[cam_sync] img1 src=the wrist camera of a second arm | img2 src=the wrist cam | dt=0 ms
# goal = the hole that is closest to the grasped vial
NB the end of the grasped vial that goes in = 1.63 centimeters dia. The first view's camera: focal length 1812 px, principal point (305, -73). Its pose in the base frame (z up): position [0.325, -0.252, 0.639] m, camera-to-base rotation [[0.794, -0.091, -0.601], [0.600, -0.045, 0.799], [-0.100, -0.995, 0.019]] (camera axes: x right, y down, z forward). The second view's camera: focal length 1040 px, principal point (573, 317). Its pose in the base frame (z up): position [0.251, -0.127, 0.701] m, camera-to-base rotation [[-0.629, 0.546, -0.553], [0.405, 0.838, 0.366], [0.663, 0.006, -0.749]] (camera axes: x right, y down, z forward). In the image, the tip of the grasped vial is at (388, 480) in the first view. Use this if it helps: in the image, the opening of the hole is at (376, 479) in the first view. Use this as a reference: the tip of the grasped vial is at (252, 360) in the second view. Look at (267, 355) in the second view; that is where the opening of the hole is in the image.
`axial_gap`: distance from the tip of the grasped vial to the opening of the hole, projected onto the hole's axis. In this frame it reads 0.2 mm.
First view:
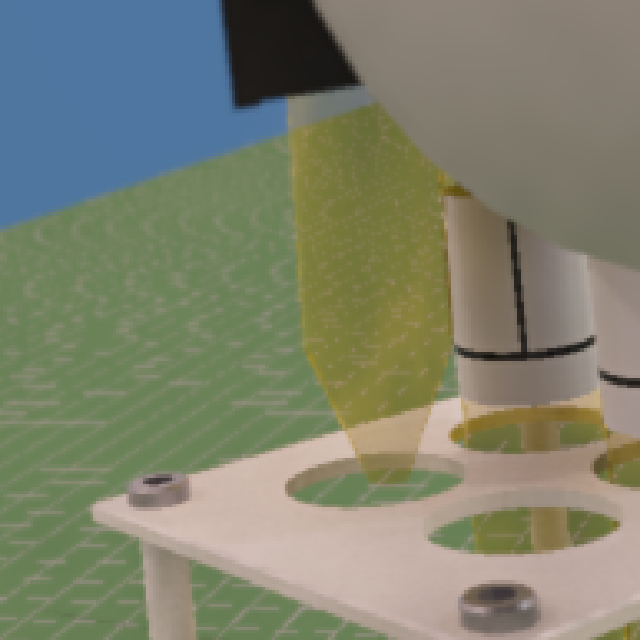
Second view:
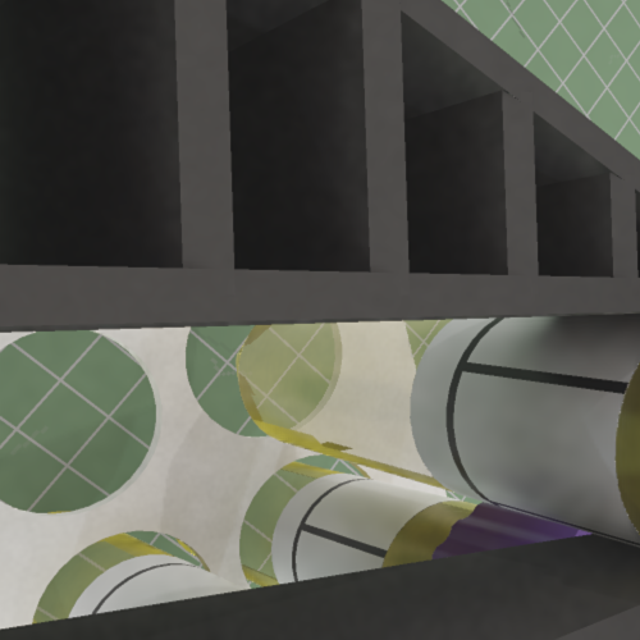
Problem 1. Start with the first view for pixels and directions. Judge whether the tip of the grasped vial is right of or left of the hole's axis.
Right
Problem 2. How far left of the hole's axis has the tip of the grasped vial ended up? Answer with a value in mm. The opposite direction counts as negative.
-1
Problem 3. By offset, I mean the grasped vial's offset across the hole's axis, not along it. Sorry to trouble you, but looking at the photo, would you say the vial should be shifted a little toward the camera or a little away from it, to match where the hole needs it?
away
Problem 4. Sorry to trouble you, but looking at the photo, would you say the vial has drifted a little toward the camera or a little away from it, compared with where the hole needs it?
toward
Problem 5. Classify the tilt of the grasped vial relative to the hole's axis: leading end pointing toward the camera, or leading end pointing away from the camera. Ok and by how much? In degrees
Toward, 1°
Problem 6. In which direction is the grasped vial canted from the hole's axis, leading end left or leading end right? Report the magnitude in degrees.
Left, 2°
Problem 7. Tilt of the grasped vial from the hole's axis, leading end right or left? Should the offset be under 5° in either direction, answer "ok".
ok
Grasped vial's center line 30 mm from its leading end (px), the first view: (369, 201)
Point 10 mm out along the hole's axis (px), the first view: (366, 387)
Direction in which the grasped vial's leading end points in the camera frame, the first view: [0.07, 1.00, -0.03]
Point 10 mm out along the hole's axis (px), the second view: (307, 358)
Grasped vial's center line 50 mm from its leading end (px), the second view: (512, 405)
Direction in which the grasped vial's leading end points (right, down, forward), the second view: [-0.66, -0.04, 0.75]
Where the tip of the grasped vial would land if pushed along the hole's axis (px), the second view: (251, 360)
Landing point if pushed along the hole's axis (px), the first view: (388, 482)
